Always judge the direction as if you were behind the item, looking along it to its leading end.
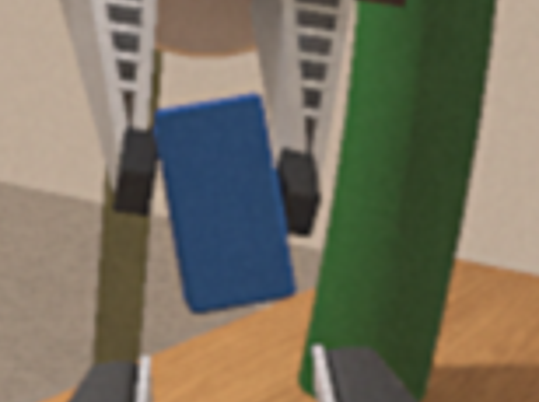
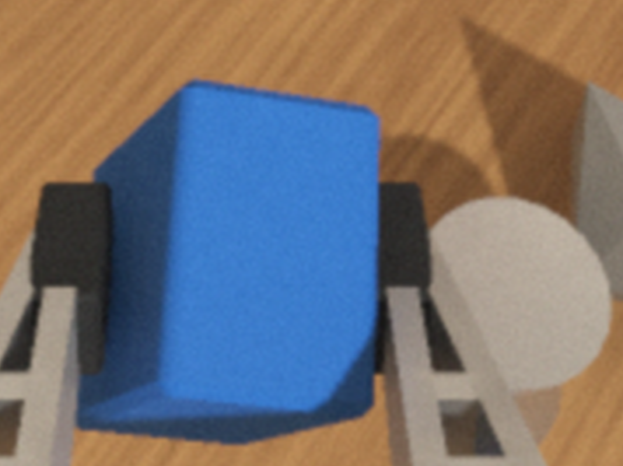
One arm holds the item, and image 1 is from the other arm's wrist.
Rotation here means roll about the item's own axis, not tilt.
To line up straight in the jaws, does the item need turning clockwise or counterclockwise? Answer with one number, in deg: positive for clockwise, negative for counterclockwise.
-18

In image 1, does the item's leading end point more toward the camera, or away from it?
toward

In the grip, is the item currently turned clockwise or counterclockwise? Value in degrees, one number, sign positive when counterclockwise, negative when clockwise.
-18
